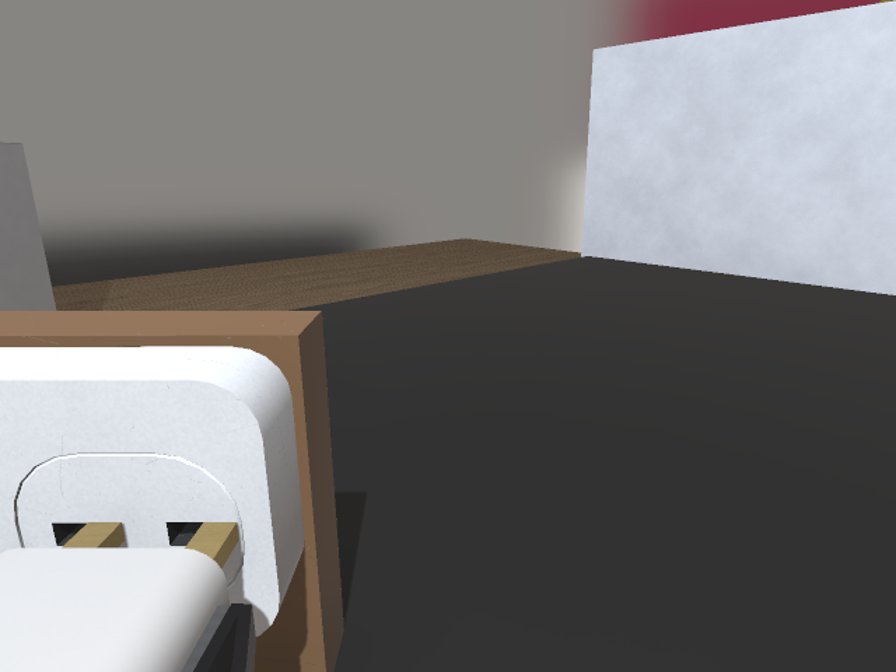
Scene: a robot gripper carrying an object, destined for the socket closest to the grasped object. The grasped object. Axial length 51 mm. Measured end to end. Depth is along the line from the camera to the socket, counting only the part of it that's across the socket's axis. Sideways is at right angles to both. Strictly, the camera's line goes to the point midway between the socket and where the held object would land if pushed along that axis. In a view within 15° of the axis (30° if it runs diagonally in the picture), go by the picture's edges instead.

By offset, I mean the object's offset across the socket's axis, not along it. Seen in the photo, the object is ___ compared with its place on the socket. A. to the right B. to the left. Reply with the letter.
A
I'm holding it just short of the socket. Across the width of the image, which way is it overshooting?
To the right.
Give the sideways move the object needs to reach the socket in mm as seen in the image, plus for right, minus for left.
-4 mm
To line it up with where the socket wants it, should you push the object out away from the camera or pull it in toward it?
Push out
